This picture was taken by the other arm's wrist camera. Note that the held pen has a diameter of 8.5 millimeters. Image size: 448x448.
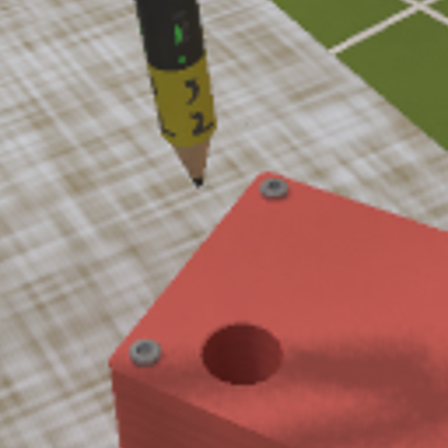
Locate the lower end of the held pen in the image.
[199, 186]

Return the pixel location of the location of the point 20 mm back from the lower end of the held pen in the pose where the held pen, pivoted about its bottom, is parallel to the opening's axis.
[194, 80]

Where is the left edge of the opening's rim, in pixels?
[202, 353]

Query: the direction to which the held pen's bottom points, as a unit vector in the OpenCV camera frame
[0.13, 0.68, 0.73]

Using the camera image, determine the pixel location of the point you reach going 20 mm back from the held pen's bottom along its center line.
[181, 85]

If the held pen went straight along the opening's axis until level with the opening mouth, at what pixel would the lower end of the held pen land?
[206, 355]

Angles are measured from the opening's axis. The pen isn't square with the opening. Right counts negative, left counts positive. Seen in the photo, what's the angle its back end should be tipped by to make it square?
-6°

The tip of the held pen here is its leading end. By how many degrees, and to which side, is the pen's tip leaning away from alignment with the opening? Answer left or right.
6 degrees, right

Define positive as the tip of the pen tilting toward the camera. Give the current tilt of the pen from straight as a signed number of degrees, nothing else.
-3

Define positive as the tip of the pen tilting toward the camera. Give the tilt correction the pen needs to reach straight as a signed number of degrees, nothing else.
3

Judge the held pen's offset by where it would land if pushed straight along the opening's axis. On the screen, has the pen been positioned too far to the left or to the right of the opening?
It has been positioned too far to the left.

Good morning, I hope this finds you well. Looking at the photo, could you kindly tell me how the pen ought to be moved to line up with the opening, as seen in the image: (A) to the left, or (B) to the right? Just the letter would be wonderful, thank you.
B

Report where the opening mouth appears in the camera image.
[242, 352]

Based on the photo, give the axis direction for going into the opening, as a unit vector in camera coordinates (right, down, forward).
[0.03, 0.72, 0.70]
